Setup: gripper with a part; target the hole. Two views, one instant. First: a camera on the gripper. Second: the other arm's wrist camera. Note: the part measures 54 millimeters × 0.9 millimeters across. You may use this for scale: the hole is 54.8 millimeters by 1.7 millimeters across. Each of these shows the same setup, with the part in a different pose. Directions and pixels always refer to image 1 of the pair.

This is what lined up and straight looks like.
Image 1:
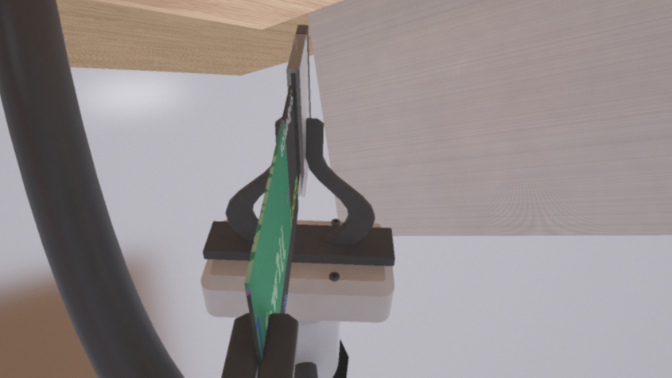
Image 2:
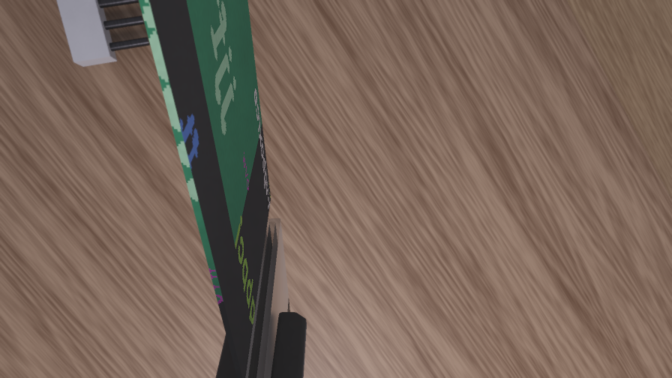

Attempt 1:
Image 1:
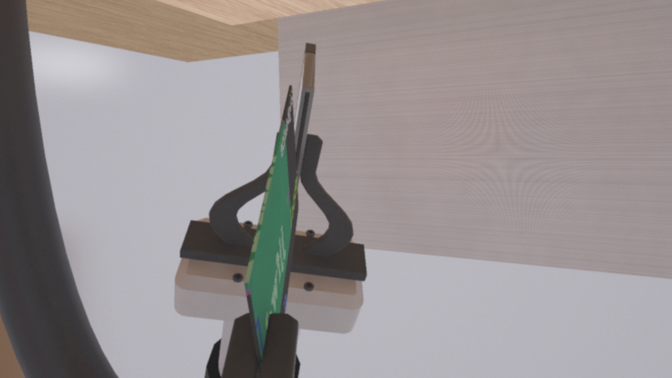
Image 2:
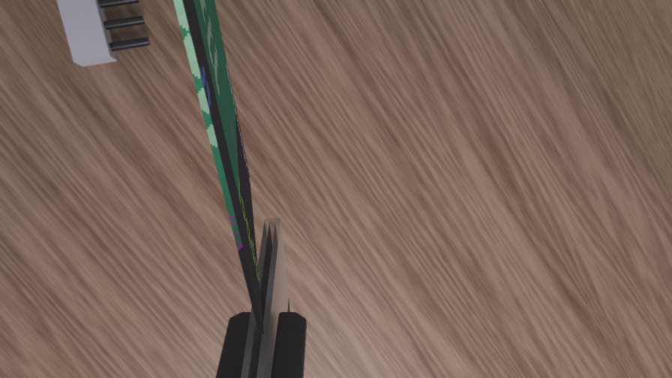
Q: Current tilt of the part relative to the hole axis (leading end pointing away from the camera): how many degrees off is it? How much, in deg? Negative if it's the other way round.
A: -1

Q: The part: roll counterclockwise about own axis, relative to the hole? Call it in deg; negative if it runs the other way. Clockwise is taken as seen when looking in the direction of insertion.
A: 10

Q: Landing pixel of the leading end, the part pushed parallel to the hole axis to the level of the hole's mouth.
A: (296, 135)

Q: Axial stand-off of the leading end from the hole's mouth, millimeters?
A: 11.8 mm

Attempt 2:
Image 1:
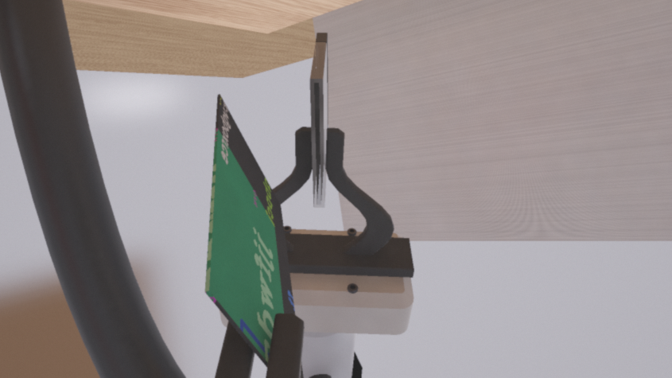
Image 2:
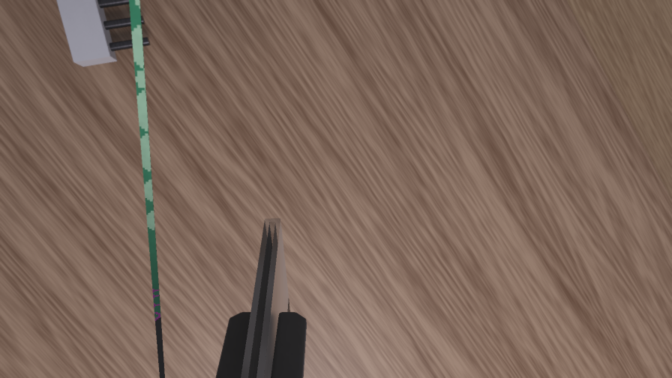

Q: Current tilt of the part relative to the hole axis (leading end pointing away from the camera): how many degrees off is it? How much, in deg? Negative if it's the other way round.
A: 3

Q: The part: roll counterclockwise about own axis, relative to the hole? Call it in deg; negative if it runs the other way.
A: 19

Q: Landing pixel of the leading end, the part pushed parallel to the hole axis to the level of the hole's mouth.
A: (254, 148)

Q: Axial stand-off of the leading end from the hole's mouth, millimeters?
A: 4.9 mm

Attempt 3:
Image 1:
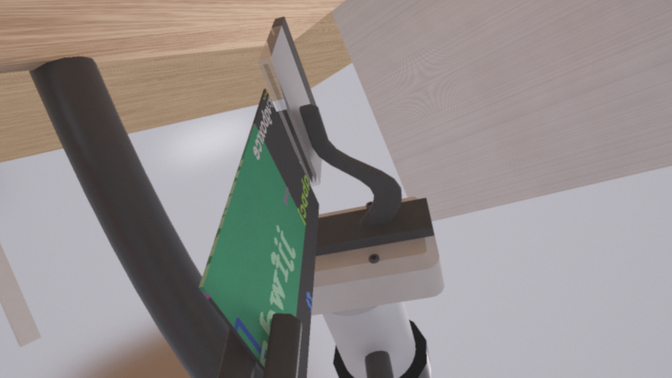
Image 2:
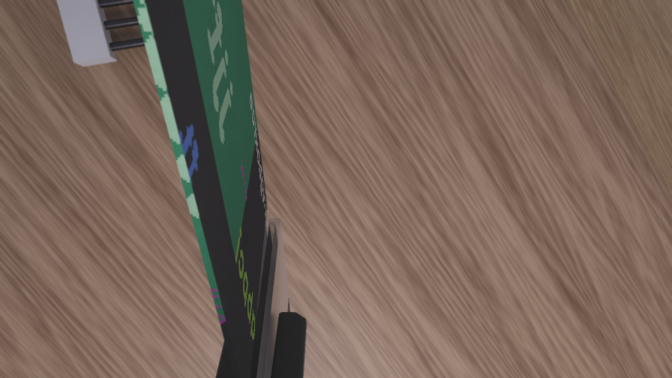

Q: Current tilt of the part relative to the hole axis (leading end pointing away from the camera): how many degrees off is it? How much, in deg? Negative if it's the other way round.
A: 0

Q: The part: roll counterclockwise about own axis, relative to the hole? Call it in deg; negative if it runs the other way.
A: 2

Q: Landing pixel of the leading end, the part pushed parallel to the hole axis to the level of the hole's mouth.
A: (296, 137)

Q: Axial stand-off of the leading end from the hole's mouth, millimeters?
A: 9.9 mm

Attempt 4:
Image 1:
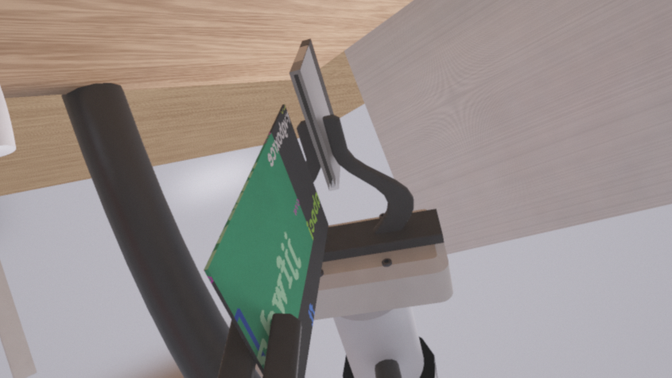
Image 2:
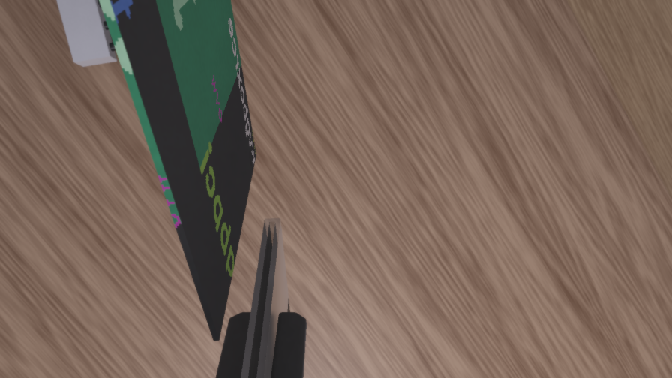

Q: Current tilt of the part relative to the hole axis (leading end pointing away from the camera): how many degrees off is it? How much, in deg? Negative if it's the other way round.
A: 0

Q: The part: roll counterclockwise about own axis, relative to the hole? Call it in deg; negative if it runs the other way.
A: 1

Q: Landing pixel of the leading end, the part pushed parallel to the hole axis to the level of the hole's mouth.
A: (312, 139)

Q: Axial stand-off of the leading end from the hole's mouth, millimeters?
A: 24.8 mm

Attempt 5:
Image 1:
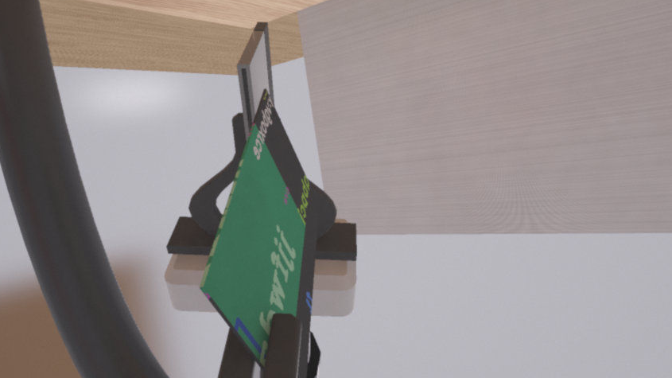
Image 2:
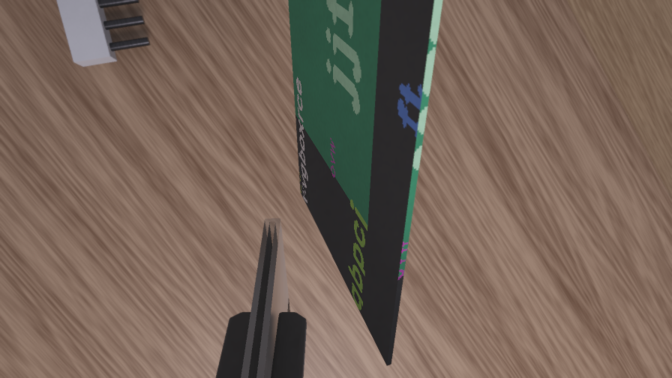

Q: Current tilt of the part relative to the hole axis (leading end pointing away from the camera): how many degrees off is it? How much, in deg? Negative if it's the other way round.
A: 0

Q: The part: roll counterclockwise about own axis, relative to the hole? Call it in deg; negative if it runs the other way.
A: 19

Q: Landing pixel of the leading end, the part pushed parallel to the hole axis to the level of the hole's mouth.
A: (296, 134)

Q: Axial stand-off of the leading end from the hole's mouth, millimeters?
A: 11.9 mm
